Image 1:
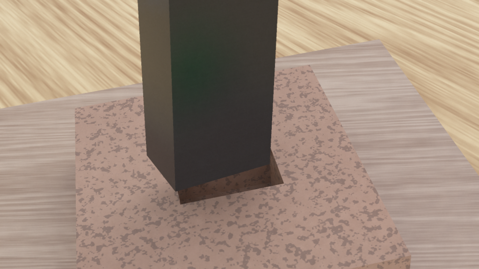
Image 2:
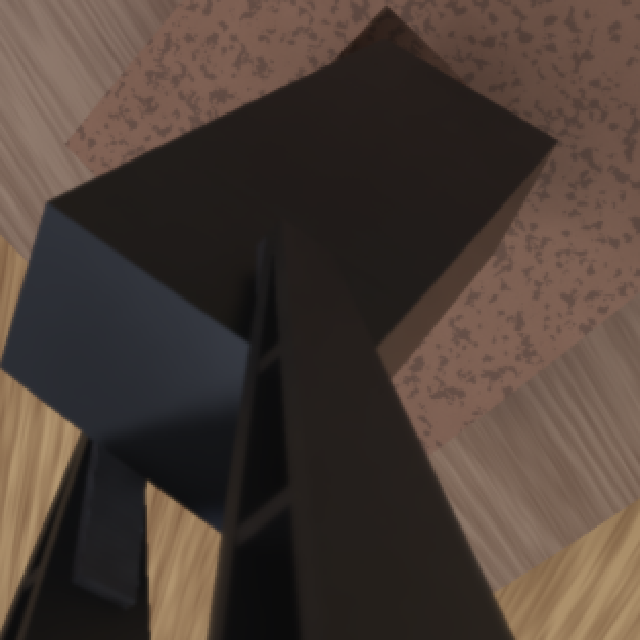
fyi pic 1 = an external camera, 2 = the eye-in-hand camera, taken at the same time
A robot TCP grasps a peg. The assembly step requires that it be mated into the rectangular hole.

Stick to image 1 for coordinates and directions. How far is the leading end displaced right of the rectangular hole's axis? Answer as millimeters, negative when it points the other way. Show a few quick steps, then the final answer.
Leading end at (207, 159), rectangular hole at (225, 170)
Gap along the axis ≈ 11.0 mm
Pushed straight in, it lands at (211, 181)
Its miss has a component of 16.0 px left
Scale that way ≈ 2.63 px/mm
Offset = 16.0 / 2.63 = 6.1 mm
=> -6.1

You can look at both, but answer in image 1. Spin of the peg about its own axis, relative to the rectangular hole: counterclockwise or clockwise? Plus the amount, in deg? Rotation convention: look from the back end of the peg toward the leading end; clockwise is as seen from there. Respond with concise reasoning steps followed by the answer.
Across its leading end, its midline runs from (160, 172) to (252, 147)
Matched to the rectangular hole, that would run from (156, 164) to (257, 155)
So it's rolled about 18° counterclockwise
=> counterclockwise, 18 degrees

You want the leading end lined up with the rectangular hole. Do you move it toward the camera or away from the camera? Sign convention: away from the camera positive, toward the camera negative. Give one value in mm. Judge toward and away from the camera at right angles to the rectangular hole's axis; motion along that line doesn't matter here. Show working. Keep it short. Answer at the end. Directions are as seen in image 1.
Image 1: leading end at (207, 159), rectangular hole at (225, 170)
Image 2: leading end at (441, 145), rectangular hole at (411, 121)
Let g be the gap along the axis, d the offset away from image 1's camera, and s the offset to the right in image 1
s ≈ -6.1 mm
In image 1 it looks 4.9 mm out along the axis: 0.76 g + 0.65 d + 0.01 s = 4.9
In image 2 it looks 0.5 mm out along the axis: 0.34 g + 0.91 d - 0.23 s = 0.5
Solving: g = 10.8 mm, d = -5.0 mm
=> 5.0

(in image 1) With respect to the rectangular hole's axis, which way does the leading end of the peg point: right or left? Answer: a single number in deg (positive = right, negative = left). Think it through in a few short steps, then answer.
Leading end at (207, 159)
50 mm back along its center line: (207, 32)
If it were straight, that would be at (189, 41)
The difference has a component of 19.1 px right
At about 3.07 px/mm, that's 19.1 / 3.07 = 6.2 mm
Its back end leans asin(6.2 / 50) = 7° that way, so its leading end points left
=> -7

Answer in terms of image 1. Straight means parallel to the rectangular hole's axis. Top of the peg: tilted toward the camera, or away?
Away

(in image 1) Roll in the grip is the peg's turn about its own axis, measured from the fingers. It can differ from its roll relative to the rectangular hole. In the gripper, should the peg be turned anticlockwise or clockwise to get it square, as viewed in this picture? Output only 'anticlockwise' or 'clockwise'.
clockwise

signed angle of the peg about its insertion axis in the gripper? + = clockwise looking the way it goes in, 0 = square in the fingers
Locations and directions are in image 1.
-16°

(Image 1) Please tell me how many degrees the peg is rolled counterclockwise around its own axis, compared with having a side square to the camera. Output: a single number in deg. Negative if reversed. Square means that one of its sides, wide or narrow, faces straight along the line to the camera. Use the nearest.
26

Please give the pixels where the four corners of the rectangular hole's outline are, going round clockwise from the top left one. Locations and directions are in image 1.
(171, 158), (267, 139), (284, 183), (180, 204)

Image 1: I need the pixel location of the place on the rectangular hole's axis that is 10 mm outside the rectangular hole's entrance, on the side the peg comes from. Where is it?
(223, 150)

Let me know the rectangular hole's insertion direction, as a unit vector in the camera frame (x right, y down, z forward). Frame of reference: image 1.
[0.09, 0.78, 0.62]

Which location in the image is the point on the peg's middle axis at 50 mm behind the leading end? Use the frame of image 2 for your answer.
(329, 236)

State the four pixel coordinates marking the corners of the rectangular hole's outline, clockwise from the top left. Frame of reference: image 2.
(386, 4), (528, 145), (434, 232), (297, 98)

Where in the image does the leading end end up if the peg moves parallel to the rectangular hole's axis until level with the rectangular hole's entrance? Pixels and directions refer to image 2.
(450, 128)
